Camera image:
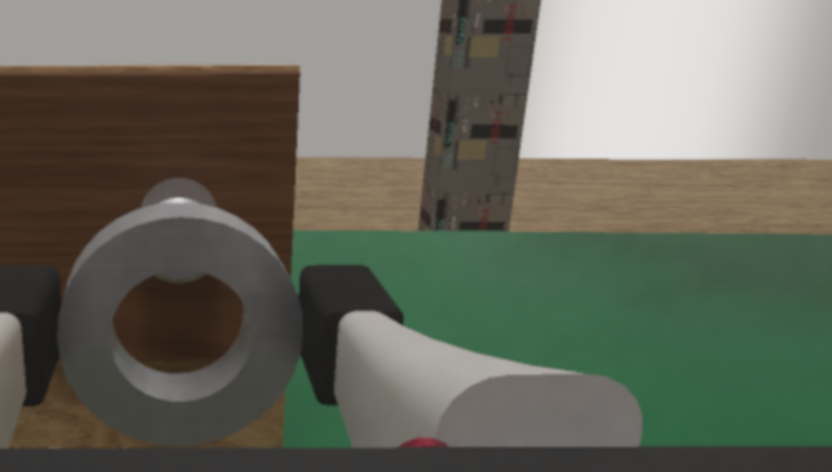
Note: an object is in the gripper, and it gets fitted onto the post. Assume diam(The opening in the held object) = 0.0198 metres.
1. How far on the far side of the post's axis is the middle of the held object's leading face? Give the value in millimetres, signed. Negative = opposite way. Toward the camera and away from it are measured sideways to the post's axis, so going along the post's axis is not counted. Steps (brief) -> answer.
Leading end at (177, 313), post at (178, 243)
Gap along the axis ≈ 31.8 mm
Pushed straight on, it lands at (178, 254)
Its miss has a component of 11.0 px farther from the camera
Scale that way ≈ 5.14 px/mm
Offset = 11.0 / 5.14 = 2.1 mm
Answer: 2.1
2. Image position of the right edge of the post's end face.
(216, 243)
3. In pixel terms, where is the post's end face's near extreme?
(179, 206)
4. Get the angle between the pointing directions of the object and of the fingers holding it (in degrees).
3°
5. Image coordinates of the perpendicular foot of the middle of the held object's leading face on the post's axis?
(179, 300)
